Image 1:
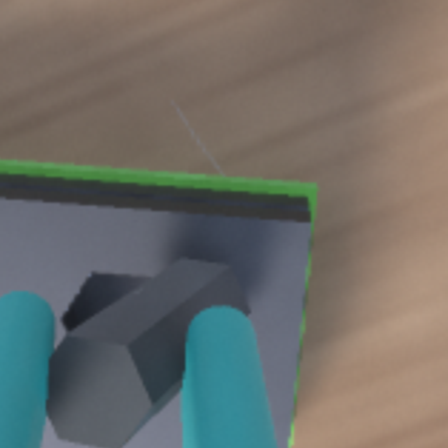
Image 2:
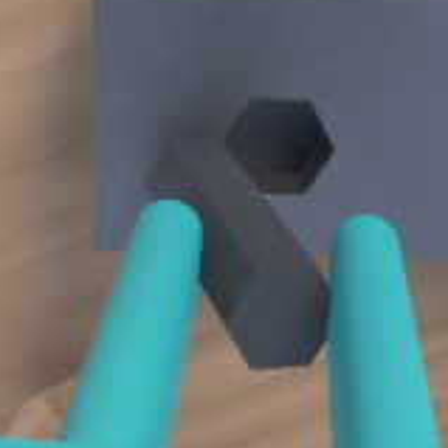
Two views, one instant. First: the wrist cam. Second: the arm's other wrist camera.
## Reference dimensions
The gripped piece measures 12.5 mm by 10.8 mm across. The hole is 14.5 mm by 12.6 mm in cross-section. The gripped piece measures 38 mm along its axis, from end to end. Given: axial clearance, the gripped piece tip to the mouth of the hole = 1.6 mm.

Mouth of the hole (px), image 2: (276, 149)
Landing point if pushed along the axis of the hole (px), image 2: (192, 175)
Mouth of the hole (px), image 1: (118, 323)
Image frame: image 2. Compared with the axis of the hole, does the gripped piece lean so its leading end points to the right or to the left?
Left
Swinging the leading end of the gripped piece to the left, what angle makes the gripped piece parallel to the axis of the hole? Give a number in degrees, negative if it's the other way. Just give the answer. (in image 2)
-13
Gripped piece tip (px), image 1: (202, 304)
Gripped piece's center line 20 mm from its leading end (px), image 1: (150, 345)
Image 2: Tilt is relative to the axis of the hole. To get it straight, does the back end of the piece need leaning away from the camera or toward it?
Toward the camera
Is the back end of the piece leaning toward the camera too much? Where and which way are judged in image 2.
No
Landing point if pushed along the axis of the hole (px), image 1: (202, 301)
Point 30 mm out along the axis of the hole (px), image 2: (296, 249)
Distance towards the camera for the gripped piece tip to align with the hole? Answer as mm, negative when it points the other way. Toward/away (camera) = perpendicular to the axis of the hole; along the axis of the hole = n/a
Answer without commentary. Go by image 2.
2.4
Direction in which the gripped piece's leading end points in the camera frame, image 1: [0.35, -0.24, 0.91]
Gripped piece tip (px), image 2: (192, 180)
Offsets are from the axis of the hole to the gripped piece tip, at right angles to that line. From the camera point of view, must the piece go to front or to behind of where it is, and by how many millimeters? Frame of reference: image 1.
To behind, 6.2 mm
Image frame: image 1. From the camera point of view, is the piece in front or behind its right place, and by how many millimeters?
In front, 6.2 mm
